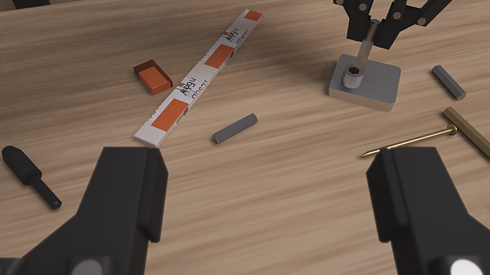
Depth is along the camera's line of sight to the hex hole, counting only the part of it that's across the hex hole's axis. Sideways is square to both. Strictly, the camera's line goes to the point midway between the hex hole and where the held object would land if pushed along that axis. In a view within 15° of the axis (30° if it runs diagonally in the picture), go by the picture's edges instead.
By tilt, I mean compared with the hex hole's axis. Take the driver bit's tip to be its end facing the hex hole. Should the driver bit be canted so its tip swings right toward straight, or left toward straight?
Right
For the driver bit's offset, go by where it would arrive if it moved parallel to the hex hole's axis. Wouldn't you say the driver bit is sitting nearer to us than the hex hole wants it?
Yes
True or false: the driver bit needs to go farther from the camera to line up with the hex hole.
True
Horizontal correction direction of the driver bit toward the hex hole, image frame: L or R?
L
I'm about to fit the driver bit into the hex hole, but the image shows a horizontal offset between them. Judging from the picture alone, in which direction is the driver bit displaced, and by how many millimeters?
Right, 2 mm.
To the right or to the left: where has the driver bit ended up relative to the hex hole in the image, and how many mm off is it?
To the right, 2 mm
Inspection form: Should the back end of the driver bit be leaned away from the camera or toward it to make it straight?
The back end should be leaned 10.2° toward the camera.
